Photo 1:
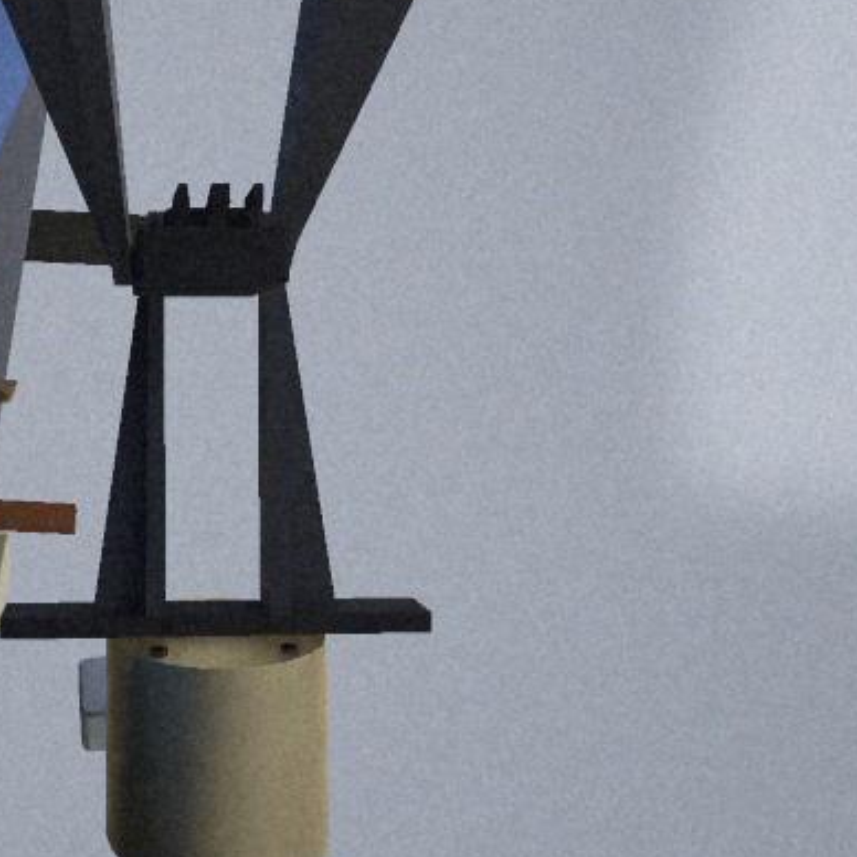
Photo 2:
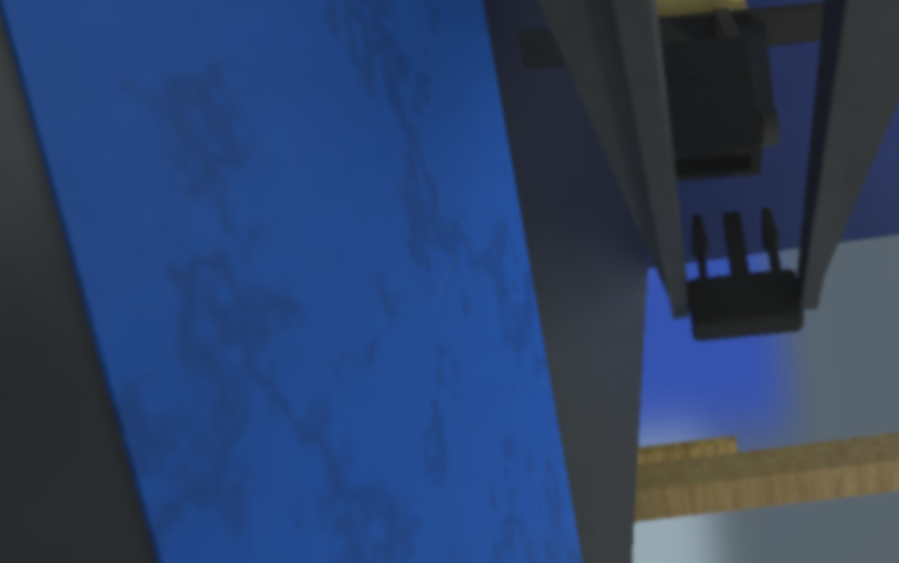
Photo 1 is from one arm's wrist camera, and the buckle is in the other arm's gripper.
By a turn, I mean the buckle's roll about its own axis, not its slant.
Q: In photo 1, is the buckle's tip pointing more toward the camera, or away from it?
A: toward
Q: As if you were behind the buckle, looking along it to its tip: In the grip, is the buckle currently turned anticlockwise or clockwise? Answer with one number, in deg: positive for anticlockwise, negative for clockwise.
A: 0
